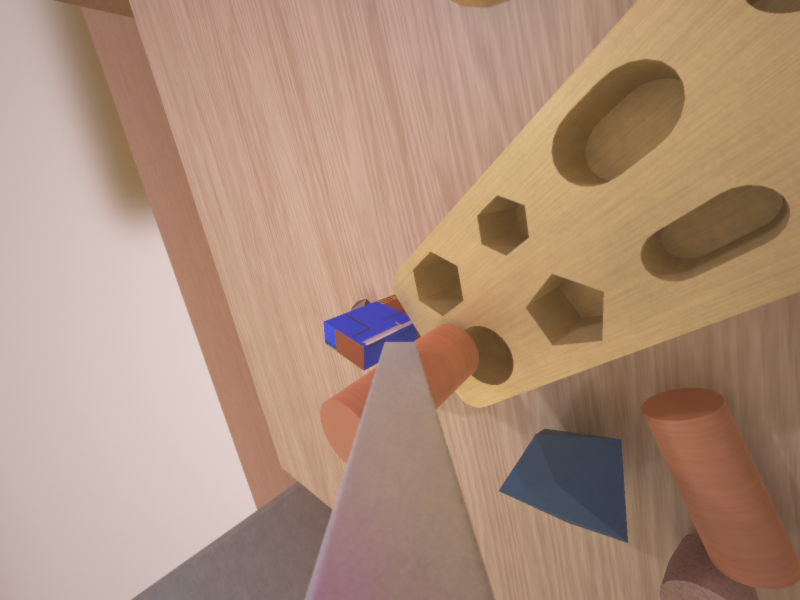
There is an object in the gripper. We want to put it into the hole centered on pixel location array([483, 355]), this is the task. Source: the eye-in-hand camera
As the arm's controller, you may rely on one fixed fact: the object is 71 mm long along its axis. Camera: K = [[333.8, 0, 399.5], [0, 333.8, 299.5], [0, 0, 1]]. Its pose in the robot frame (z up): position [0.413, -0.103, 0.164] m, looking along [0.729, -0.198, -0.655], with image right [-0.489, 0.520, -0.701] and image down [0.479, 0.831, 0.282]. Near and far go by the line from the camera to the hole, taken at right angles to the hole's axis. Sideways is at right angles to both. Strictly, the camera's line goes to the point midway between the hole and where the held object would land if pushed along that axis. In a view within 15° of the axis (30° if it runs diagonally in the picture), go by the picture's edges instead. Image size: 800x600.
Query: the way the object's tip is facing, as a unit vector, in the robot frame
[0.06, -0.07, -1.00]

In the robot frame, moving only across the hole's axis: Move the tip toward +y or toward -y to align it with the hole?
+y

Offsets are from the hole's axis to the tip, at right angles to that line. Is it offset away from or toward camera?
Away

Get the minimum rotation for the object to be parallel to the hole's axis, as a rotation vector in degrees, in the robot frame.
[4, 3, 0]

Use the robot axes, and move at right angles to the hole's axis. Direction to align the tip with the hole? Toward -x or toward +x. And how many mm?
14.2 mm -x

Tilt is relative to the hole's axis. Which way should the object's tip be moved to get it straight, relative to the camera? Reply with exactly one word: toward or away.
toward

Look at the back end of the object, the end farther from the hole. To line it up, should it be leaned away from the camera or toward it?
Away

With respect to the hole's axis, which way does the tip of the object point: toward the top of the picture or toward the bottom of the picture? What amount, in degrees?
4 degrees up

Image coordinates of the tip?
(452, 350)

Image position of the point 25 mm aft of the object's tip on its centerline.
(423, 374)

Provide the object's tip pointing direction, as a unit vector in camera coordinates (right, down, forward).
[0.63, -0.31, 0.71]

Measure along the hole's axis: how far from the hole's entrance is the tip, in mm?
1.6 mm

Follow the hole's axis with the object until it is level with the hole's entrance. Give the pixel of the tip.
(454, 349)
